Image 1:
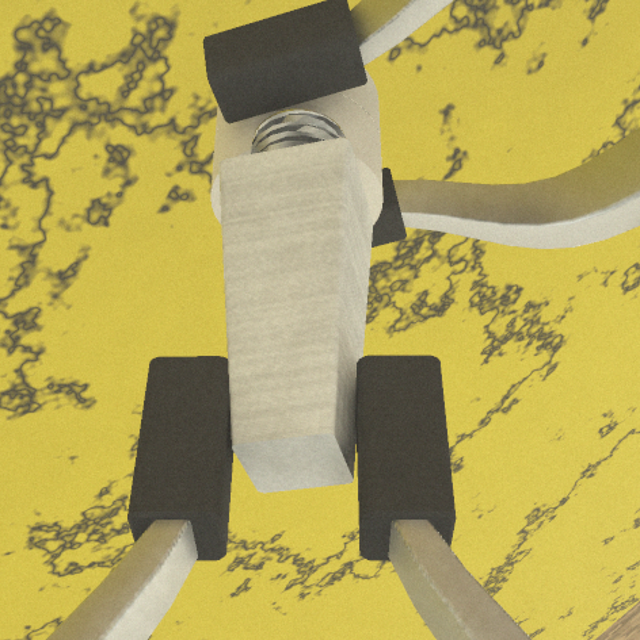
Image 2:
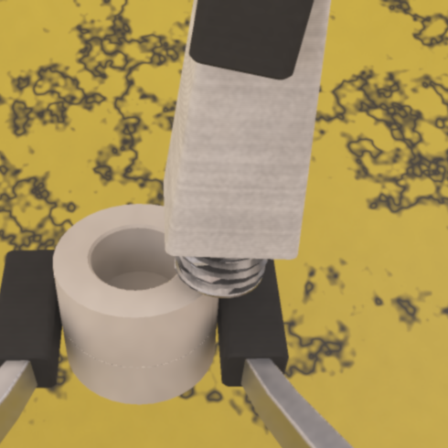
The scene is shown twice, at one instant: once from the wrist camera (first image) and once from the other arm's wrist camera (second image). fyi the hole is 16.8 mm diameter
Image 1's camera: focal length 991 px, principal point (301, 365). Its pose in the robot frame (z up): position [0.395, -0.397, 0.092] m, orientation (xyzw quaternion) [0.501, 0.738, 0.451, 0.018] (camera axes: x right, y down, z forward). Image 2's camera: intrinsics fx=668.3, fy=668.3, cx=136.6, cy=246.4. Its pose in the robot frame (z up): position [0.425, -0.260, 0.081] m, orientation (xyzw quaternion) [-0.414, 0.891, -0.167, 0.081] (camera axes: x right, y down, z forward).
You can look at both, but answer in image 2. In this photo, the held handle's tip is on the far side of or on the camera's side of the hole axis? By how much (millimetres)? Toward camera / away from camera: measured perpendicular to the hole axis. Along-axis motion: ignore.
camera's side, 3.7 mm
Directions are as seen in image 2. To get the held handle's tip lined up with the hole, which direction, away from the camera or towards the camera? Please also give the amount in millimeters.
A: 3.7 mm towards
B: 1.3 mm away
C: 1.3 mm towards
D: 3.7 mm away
D
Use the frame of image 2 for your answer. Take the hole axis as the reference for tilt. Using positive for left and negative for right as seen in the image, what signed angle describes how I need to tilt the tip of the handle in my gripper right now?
-3°
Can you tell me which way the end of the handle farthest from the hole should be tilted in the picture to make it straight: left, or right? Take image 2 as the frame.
Left
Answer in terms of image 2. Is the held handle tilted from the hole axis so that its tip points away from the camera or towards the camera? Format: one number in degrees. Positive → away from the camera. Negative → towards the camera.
1
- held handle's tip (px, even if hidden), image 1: (299, 143)
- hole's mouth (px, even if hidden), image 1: (296, 202)
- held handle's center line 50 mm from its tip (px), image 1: (295, 399)
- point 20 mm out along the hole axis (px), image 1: (295, 294)
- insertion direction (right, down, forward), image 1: [0.01, -0.85, 0.53]
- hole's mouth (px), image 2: (136, 255)
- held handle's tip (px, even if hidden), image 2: (218, 267)
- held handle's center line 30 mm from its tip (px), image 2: (241, 118)
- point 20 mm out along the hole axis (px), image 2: (132, 163)
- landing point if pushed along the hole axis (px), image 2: (218, 270)
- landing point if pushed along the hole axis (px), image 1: (299, 141)
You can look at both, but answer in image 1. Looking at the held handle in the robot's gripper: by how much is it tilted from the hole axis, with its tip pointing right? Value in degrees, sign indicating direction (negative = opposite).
0
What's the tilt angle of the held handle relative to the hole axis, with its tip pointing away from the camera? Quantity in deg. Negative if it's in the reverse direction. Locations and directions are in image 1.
3
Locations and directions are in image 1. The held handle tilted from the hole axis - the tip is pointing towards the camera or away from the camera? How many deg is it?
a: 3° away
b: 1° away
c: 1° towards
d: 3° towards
a
